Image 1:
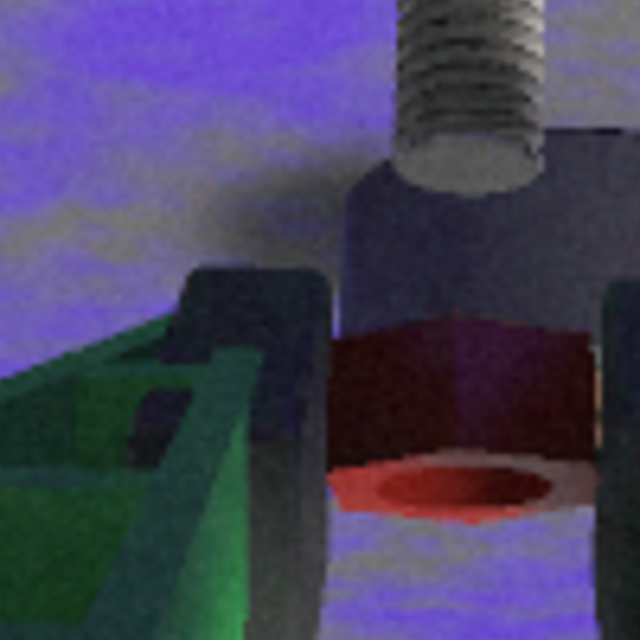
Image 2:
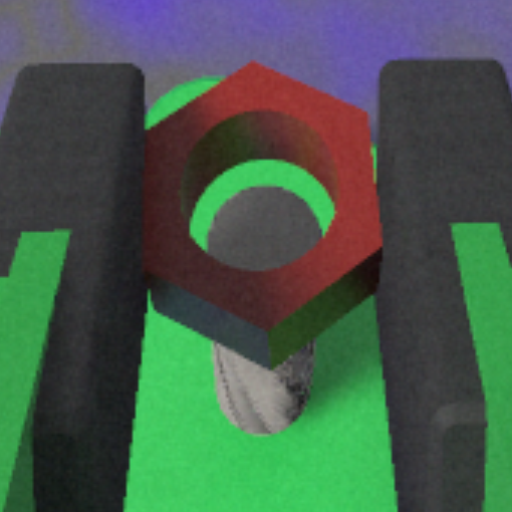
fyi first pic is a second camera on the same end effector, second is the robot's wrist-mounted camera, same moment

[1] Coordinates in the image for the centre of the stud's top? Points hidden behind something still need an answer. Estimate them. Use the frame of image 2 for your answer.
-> (264, 242)
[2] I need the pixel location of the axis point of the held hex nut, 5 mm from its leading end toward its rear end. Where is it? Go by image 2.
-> (260, 200)
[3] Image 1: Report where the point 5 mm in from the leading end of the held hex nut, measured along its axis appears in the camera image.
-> (464, 452)
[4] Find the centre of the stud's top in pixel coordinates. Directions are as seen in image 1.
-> (466, 169)
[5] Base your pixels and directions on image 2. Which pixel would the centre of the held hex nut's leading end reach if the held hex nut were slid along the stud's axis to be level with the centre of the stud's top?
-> (263, 297)
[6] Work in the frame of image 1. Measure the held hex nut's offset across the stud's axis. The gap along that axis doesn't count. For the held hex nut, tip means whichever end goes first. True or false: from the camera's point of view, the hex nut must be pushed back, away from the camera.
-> True
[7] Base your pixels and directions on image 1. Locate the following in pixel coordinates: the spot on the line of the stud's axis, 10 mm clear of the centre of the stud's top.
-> (461, 354)
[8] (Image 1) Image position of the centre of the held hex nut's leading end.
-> (463, 354)
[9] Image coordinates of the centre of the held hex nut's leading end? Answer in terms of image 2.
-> (264, 234)
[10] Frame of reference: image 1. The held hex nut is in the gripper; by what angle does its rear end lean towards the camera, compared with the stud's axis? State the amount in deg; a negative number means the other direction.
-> -1.0
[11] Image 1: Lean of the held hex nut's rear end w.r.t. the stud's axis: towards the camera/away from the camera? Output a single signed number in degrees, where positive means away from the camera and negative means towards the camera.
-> +1.0
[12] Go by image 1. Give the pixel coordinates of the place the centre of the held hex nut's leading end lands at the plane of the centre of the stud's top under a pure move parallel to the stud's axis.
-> (468, 144)
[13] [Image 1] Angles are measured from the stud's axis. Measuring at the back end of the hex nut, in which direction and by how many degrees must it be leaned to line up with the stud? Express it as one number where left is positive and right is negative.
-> +2.3°
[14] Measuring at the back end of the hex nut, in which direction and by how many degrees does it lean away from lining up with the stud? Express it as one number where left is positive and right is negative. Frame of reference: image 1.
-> -2.3°
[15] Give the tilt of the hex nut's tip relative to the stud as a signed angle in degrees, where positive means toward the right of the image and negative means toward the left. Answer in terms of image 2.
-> +2.3°
